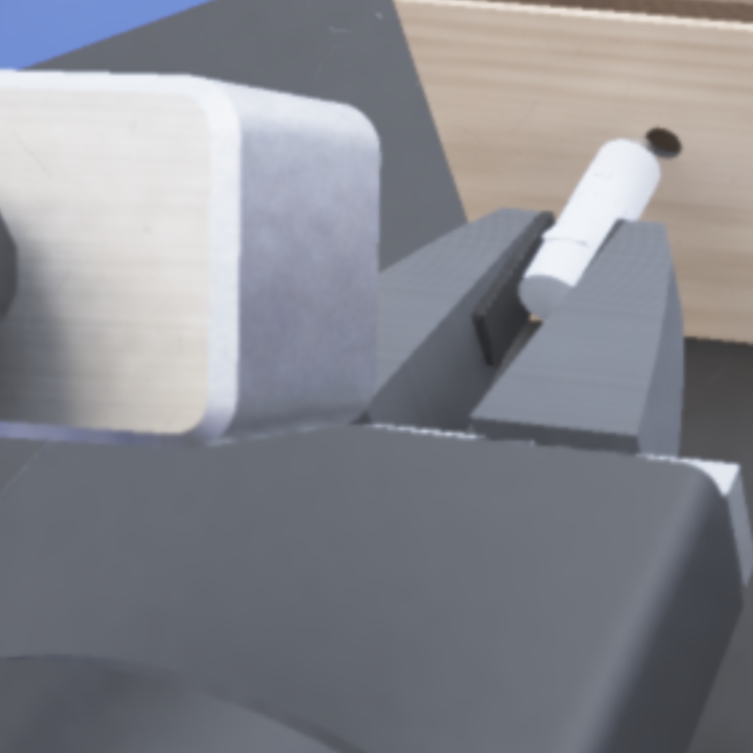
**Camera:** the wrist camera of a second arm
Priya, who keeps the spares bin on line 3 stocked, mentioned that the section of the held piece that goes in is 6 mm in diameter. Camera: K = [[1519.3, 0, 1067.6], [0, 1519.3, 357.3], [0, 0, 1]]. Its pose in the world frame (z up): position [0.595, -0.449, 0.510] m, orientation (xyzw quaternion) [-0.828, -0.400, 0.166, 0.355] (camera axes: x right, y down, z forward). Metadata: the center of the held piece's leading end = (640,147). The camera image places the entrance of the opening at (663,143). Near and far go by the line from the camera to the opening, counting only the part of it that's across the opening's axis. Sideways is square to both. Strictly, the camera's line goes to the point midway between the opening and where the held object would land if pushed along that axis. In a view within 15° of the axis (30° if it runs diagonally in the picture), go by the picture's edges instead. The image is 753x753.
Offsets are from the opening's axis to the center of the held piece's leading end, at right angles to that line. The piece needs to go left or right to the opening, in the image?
Right

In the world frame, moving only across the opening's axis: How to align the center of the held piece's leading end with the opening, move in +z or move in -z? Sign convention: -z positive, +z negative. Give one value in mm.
0

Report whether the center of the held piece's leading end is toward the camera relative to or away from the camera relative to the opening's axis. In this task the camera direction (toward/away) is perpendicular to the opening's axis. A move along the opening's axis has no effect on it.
away

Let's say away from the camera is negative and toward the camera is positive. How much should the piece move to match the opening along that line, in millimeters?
+2 mm

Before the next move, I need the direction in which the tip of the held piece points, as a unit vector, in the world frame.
[-0.69, 0.73, 0.00]

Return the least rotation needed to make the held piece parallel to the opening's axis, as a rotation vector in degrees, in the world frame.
[0, 0, 0]

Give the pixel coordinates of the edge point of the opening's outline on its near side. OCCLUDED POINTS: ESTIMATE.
(670,130)

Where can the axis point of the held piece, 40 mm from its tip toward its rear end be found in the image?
(553,297)

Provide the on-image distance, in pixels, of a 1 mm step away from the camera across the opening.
4.2

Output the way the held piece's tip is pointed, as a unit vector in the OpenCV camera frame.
[0.14, -0.68, 0.72]

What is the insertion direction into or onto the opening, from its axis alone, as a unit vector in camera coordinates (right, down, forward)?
[0.14, -0.68, 0.72]

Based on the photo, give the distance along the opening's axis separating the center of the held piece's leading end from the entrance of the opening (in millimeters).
2 mm

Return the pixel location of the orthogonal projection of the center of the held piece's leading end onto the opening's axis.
(660,148)

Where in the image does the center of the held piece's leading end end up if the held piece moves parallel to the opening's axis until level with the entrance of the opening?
(644,141)

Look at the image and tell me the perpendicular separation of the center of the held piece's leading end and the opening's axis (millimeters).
3 mm
